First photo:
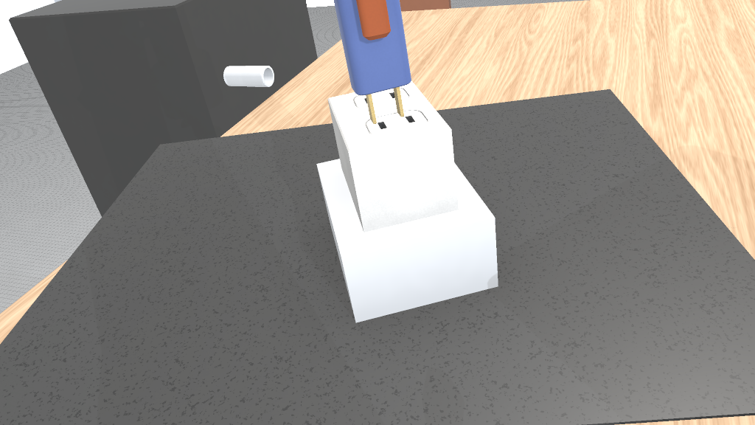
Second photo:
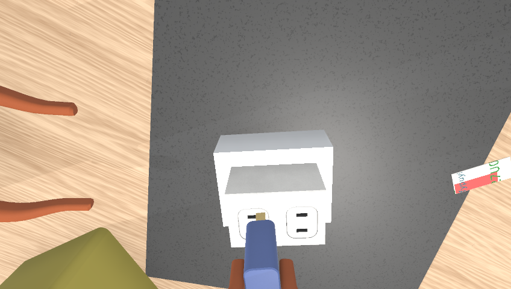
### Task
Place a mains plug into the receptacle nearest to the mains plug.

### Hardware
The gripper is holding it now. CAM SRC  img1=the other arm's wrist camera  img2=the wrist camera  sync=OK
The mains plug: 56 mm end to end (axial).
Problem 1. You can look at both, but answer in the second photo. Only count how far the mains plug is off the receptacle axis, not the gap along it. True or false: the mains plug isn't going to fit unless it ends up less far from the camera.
False
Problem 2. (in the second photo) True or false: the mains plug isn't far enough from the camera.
True
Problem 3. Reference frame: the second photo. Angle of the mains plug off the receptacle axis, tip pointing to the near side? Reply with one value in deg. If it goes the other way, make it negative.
-1
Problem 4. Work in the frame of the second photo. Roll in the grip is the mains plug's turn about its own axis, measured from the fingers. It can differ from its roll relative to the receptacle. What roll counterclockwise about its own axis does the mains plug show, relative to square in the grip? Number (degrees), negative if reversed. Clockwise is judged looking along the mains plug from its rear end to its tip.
5
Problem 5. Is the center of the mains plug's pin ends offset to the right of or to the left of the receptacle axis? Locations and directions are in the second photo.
right
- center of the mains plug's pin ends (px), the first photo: (387, 118)
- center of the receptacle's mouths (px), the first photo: (396, 122)
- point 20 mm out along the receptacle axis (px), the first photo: (390, 78)
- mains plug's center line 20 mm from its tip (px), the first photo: (379, 75)
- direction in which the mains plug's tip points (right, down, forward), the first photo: [0.17, 0.85, 0.51]
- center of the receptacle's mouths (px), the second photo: (253, 224)
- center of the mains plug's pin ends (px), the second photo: (261, 221)
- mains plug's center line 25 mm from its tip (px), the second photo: (261, 246)
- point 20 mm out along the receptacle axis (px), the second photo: (252, 245)
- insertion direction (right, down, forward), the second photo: [0.03, -0.38, 0.92]
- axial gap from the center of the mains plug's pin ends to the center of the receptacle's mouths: 0.04 cm
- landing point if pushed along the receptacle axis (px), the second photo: (261, 220)
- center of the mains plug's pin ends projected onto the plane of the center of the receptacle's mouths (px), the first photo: (387, 119)
